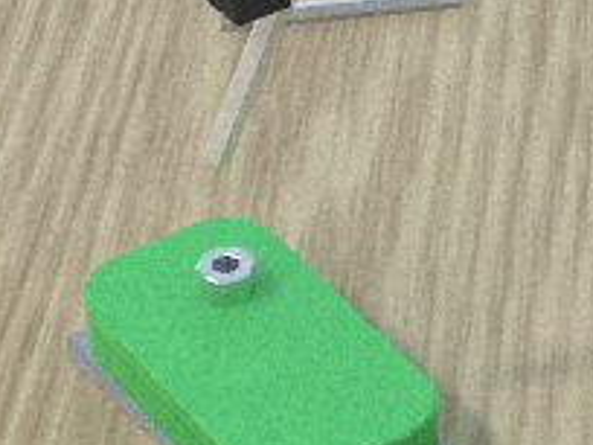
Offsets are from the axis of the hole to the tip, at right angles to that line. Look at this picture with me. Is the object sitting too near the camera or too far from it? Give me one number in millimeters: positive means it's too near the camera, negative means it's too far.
+18 mm
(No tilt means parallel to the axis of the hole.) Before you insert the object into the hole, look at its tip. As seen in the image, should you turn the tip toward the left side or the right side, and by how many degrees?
The right side, 23 degrees
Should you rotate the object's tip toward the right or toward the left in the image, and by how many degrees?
Toward the right, 23°
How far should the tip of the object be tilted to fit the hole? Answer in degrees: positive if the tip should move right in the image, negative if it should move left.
+23°
